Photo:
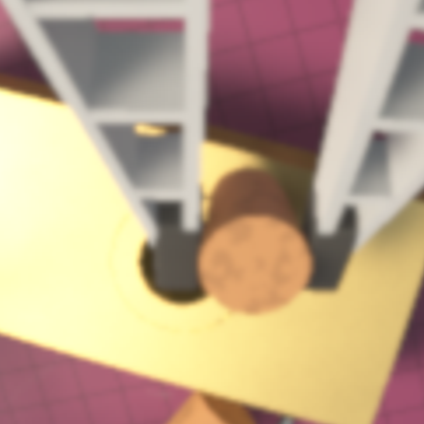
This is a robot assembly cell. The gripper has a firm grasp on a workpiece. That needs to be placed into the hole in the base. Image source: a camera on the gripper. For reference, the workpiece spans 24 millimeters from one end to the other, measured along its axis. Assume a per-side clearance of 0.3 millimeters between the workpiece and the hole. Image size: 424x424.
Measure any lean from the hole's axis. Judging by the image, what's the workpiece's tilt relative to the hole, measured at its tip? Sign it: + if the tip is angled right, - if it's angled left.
-7.2°

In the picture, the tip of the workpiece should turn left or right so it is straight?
right

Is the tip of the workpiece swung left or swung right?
It's swung left.

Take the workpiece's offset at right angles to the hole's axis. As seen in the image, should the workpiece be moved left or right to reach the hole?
Left

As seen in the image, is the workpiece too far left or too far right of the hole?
Too far right

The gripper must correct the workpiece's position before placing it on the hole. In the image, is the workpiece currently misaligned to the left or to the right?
To the right

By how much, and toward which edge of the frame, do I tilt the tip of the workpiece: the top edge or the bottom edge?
12.8° toward the bottom edge

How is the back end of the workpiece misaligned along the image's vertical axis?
Tilted down

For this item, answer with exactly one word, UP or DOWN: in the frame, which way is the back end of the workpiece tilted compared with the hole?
DOWN

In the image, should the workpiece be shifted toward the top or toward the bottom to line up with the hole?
Toward the bottom

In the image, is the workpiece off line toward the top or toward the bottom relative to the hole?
Toward the top

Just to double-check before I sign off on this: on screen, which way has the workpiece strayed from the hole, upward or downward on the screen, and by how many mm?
Upward, 11.6 mm
